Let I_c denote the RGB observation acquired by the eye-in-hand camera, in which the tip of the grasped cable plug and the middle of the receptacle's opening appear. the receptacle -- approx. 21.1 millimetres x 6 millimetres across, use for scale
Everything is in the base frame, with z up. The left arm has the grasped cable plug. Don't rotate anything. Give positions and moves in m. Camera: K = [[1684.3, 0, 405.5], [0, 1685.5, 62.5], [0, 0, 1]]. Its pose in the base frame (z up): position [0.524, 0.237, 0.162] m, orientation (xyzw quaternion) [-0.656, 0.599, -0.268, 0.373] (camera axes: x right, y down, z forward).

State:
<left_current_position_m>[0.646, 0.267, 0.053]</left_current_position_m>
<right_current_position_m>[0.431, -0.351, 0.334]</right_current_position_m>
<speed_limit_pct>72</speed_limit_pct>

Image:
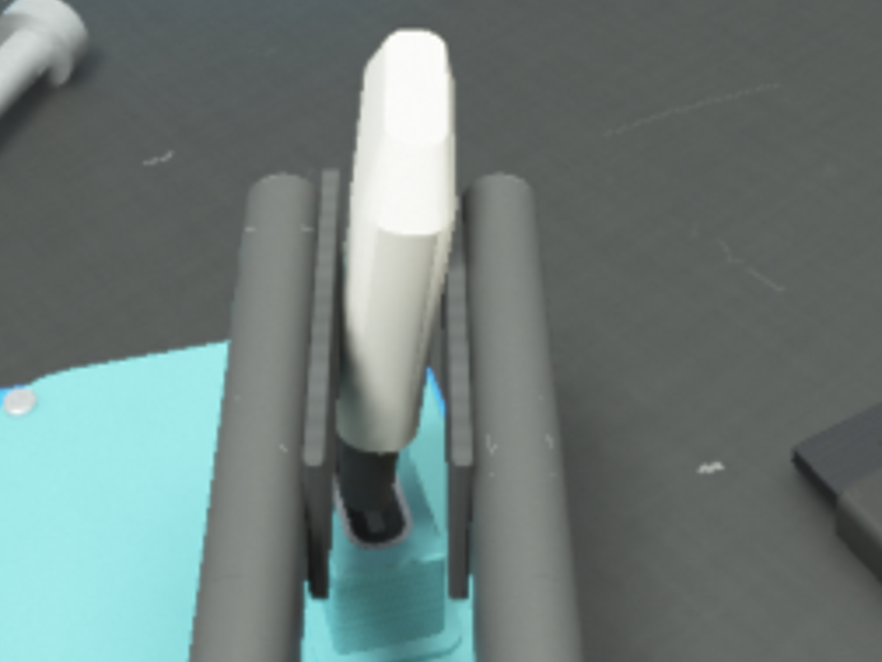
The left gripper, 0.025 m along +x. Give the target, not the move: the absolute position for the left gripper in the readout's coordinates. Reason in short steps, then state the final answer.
Now at [0.646, 0.267, 0.053]
Move by [0.025, 0.000, 0.000]
x: 0.646 + 0.025 = 0.671
y: 0.267 + 0.000 = 0.267
z: 0.053 + 0.000 = 0.053
So: [0.671, 0.267, 0.053]
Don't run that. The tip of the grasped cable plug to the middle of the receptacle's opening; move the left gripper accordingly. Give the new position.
[0.649, 0.269, 0.043]
